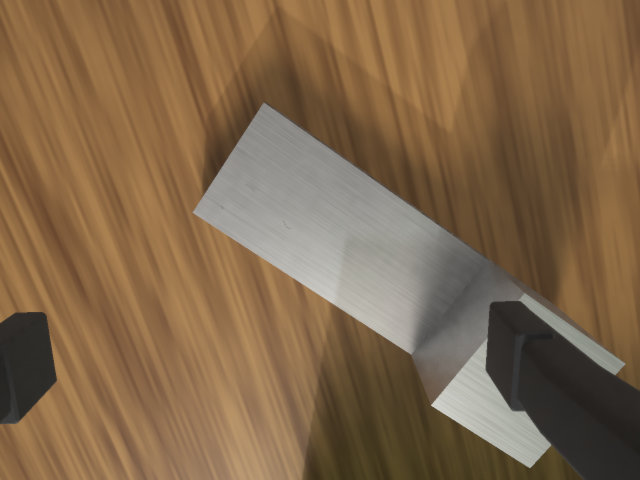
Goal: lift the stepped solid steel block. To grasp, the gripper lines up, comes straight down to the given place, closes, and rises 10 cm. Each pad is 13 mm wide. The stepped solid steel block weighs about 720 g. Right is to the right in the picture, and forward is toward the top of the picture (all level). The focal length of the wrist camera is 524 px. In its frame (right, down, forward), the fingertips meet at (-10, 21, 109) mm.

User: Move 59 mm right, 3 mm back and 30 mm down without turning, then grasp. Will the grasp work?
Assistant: No
